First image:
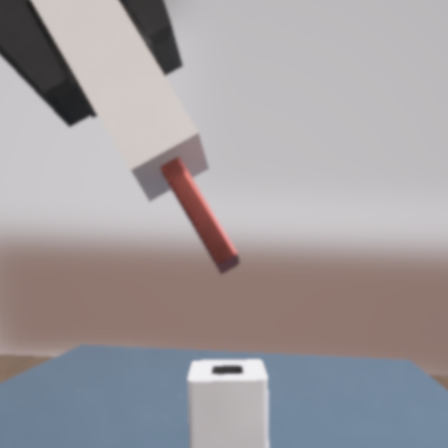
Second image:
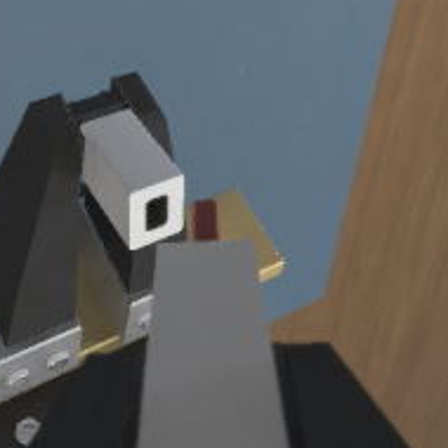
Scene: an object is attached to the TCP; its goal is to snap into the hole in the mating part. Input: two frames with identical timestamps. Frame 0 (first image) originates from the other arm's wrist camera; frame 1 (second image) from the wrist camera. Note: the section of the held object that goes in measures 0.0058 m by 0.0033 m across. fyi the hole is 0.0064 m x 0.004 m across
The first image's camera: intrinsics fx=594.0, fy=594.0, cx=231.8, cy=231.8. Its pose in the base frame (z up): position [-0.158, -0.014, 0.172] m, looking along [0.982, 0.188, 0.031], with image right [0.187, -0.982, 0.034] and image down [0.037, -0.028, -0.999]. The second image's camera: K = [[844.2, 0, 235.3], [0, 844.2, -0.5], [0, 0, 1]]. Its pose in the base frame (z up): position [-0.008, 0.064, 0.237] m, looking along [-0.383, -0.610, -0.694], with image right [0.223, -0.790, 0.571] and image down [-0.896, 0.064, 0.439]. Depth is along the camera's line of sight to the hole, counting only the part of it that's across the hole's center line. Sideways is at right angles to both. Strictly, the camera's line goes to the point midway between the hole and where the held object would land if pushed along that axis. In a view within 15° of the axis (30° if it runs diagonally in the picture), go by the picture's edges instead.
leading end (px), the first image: (229, 264)
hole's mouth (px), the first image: (227, 369)
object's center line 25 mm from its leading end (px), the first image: (147, 127)
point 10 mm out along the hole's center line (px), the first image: (226, 287)
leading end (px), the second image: (204, 218)
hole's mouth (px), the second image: (156, 213)
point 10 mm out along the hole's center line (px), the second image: (189, 258)
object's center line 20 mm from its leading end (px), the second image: (207, 307)
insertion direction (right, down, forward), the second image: [-0.53, -0.45, 0.72]
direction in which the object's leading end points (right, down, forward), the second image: [-0.05, -0.23, 0.97]
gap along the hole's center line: 12.5 mm
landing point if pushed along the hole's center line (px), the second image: (160, 163)
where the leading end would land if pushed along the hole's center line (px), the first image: (230, 355)
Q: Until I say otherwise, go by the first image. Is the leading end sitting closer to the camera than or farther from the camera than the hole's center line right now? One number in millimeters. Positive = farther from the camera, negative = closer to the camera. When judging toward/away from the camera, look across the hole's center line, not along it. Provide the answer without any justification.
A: 9.5
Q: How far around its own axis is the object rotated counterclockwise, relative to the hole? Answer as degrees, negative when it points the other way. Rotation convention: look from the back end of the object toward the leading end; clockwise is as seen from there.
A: -1
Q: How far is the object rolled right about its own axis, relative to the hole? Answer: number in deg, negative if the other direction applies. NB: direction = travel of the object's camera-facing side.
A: -1
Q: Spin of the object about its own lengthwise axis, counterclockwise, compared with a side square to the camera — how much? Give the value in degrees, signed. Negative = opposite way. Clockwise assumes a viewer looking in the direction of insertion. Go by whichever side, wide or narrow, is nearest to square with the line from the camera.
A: 3
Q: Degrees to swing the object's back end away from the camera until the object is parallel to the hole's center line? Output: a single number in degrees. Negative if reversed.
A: -19
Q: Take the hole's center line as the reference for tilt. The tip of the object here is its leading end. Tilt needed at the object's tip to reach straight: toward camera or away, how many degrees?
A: Away, 19°
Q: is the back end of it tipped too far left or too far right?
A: left
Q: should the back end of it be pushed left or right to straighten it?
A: right
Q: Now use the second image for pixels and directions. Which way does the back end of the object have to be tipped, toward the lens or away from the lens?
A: Away from the lens
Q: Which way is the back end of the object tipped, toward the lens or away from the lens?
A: Toward the lens
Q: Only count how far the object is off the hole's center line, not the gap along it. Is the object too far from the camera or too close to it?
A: Too close to the camera, by 8.2 mm.
